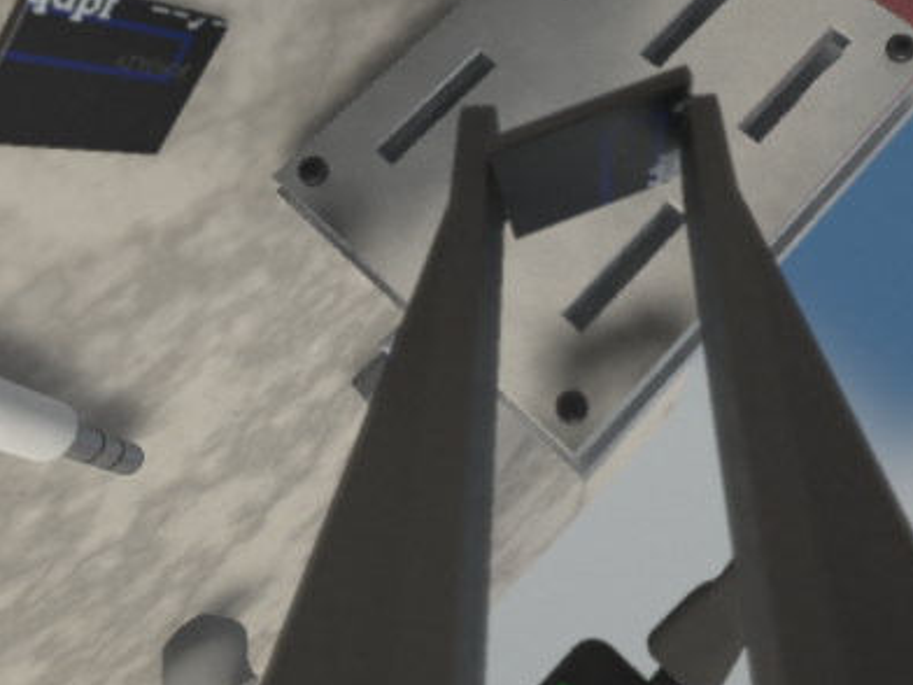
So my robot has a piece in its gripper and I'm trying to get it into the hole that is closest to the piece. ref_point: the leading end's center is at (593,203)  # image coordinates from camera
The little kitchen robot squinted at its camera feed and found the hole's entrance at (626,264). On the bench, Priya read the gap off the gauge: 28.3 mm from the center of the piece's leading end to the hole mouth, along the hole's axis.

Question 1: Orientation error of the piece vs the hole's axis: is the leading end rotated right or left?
left
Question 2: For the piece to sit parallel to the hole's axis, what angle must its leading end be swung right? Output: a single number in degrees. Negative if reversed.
3
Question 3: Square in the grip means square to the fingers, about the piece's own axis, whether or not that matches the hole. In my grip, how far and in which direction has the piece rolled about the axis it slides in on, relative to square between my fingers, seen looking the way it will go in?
19° counterclockwise
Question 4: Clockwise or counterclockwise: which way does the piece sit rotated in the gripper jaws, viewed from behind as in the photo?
Counterclockwise
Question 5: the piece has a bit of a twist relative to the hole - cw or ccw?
cw
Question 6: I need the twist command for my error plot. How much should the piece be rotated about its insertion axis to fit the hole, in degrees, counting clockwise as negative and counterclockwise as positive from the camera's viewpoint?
26°
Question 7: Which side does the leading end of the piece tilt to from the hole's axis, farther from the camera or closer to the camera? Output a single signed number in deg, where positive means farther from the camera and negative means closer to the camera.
4
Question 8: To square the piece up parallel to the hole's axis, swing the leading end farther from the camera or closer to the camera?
closer
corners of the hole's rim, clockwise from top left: (668,201), (687,216), (581,330), (562,313)
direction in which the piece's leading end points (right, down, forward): [0.02, 0.30, 0.95]
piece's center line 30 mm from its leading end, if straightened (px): (574,98)
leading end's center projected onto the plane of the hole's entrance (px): (605,269)
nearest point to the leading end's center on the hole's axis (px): (617,197)
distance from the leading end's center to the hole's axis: 3 mm
